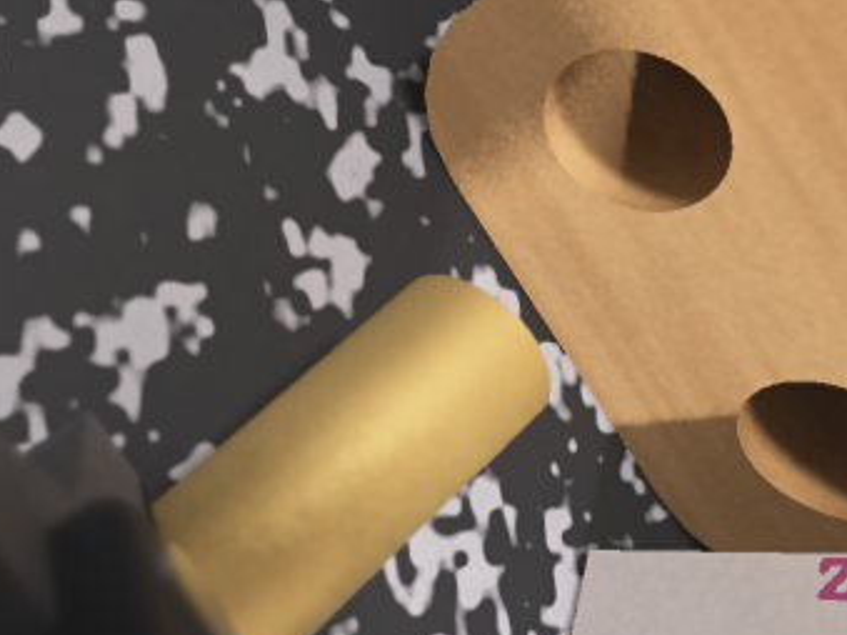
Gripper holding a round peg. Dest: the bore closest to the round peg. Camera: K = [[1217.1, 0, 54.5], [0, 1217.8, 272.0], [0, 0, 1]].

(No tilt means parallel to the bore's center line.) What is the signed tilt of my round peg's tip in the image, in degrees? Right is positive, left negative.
5°

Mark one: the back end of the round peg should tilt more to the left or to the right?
right

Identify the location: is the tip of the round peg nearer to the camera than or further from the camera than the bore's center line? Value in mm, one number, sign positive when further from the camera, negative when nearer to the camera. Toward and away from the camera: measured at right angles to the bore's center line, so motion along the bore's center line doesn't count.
2

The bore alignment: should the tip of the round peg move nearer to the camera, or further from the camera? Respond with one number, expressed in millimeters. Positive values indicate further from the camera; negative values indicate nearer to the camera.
-2

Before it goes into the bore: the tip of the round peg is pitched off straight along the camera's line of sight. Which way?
Toward the lens

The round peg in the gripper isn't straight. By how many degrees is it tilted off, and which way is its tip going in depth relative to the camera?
5°, tip toward the camera
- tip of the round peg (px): (472, 348)
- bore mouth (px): (633, 133)
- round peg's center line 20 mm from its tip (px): (252, 549)
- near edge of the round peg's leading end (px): (508, 307)
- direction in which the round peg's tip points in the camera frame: [0.75, -0.54, 0.37]
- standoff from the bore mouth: 22 mm
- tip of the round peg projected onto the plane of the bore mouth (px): (634, 162)
